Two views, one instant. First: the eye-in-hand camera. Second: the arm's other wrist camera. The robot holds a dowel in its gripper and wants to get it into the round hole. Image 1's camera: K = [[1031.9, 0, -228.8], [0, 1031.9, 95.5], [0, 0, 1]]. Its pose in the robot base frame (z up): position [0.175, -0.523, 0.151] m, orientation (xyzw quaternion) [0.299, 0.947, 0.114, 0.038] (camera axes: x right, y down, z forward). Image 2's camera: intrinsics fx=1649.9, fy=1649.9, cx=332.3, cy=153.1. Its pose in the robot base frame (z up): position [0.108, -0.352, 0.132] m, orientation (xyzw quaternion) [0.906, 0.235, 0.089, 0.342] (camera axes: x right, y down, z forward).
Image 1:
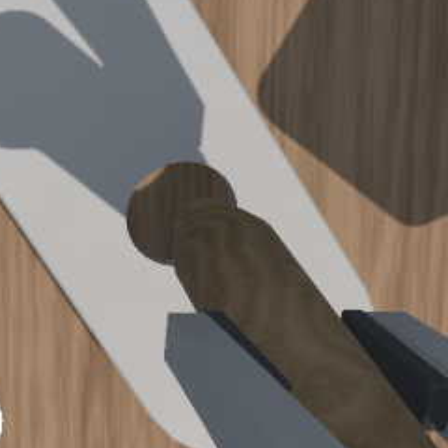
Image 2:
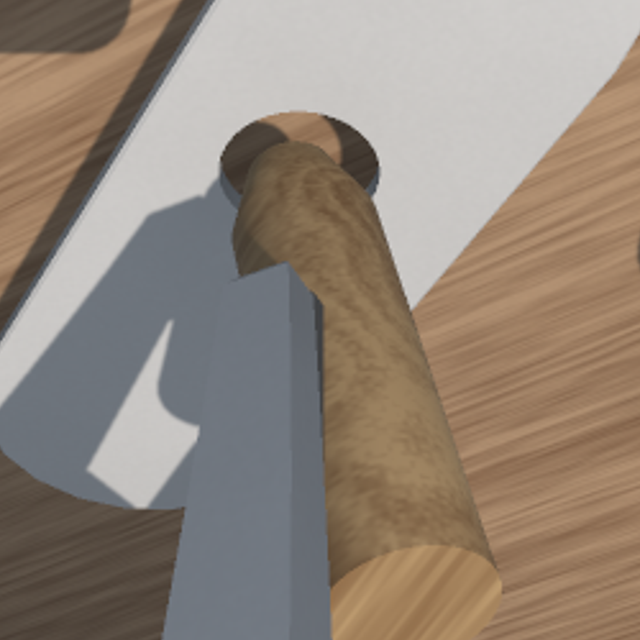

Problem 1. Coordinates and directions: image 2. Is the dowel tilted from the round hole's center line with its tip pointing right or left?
left

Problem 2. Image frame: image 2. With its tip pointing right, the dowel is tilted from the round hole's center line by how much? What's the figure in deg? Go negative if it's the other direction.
-11
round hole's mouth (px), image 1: [181, 214]
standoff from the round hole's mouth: 2.8 mm
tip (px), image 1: [204, 223]
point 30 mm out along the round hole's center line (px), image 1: [281, 306]
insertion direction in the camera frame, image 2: [0.00, -0.66, 0.75]
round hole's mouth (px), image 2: [299, 173]
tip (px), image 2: [290, 176]
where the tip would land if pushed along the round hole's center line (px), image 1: [197, 216]
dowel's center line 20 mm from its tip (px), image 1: [261, 310]
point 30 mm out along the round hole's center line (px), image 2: [293, 412]
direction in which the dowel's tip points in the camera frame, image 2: [-0.19, -0.60, 0.78]

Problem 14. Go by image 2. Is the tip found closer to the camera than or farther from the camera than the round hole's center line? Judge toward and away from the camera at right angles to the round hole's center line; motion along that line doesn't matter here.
closer

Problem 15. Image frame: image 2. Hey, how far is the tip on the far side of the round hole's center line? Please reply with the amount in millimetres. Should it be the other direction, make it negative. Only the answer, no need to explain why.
-2.0
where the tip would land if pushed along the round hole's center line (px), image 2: [291, 157]

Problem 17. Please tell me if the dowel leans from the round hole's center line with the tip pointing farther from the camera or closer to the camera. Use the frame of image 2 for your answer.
farther
